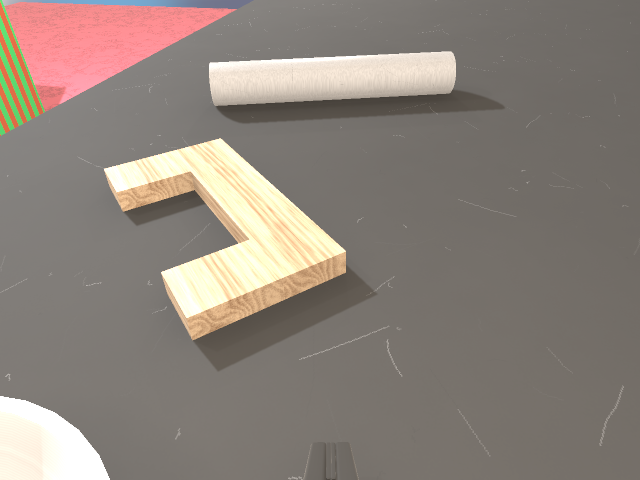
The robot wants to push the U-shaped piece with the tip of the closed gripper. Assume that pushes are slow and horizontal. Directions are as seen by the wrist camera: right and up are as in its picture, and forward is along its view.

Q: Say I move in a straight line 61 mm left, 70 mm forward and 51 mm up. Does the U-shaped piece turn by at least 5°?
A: Yes
